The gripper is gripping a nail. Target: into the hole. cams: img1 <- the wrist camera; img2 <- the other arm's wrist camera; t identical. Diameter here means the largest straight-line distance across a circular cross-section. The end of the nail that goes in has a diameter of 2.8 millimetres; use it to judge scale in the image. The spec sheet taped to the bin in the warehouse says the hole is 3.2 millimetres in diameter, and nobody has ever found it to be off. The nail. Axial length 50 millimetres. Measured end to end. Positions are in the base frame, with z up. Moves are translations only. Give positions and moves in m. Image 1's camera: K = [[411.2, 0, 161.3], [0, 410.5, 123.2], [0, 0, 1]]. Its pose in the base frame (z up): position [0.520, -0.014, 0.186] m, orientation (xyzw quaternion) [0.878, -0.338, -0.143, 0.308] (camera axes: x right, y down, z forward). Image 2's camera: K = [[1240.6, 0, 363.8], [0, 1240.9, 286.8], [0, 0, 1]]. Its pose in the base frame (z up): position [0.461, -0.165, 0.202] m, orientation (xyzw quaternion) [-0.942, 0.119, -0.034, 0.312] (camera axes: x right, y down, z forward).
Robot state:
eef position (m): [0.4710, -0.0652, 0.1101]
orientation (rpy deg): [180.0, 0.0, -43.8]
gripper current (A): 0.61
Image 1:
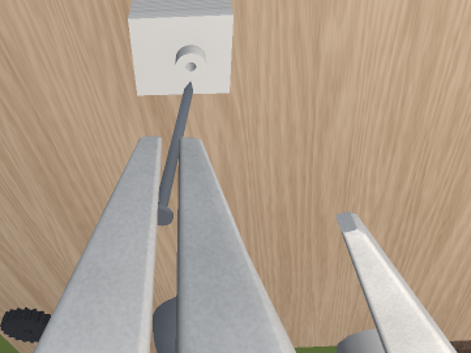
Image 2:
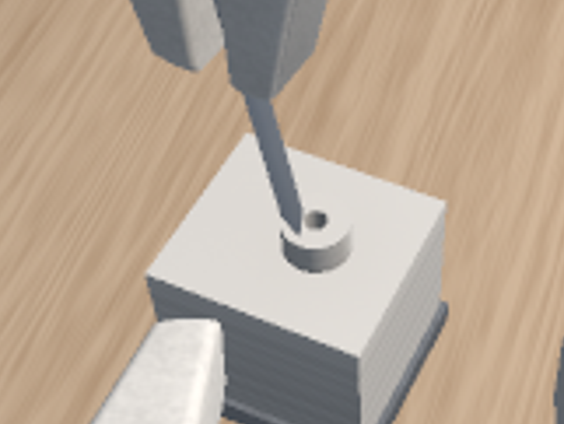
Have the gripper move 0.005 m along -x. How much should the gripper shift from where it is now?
[-0.0050, 0.0000, 0.0000]

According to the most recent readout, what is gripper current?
0.61 A
